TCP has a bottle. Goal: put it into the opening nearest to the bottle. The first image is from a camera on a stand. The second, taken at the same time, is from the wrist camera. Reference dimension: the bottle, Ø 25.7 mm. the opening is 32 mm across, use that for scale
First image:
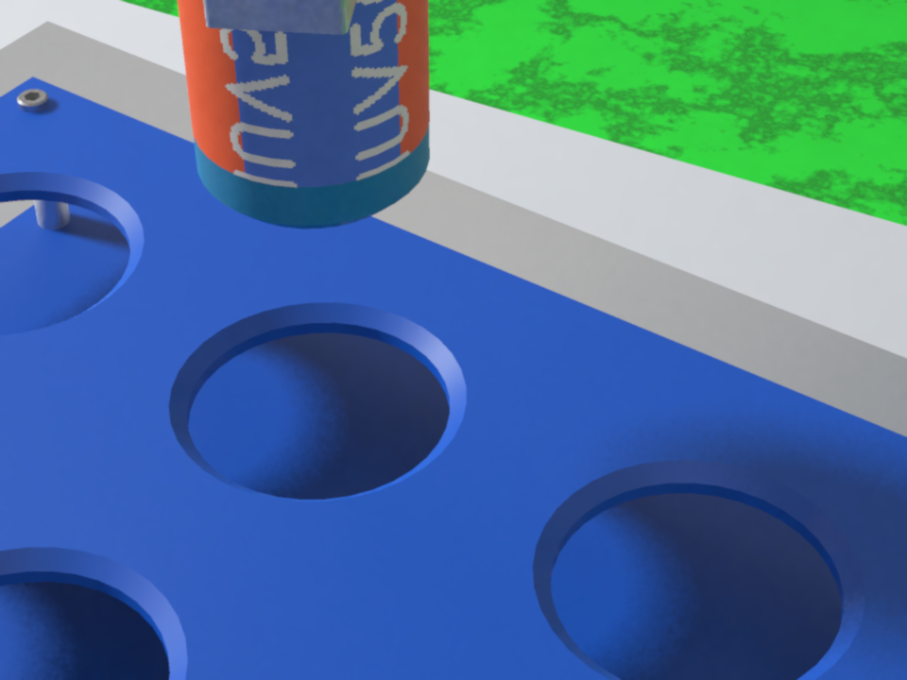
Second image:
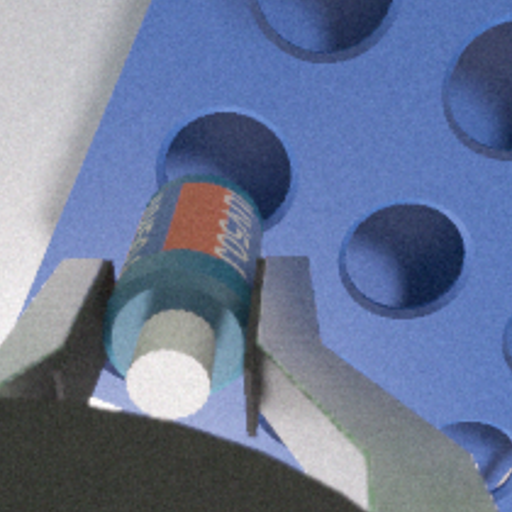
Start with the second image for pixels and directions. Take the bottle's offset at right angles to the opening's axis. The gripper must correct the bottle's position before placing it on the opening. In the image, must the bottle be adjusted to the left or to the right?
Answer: To the right
